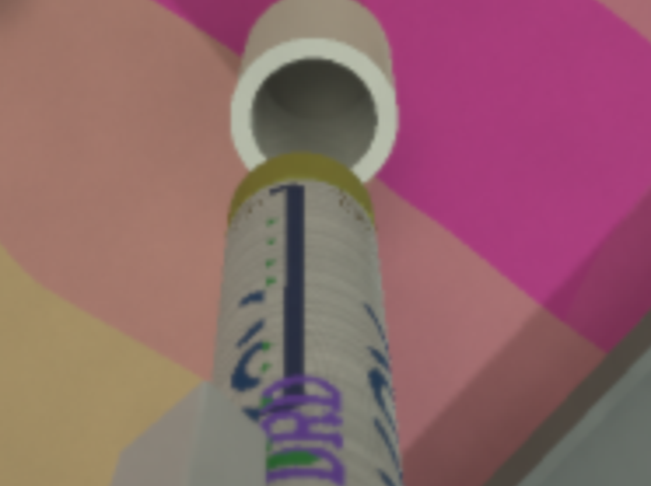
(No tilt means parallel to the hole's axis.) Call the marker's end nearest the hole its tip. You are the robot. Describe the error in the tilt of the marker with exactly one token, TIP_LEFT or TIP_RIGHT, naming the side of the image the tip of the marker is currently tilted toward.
TIP_LEFT
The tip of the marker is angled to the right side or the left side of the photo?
It is angled to the left side.
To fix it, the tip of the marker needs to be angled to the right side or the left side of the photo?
It needs to be angled to the right side.
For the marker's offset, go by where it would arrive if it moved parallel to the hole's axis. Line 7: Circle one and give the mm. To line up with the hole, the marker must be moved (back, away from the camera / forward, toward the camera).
Forward, toward the camera, 0.9 mm
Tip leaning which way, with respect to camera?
Toward the camera.
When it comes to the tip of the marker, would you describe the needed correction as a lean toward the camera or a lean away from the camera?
Away
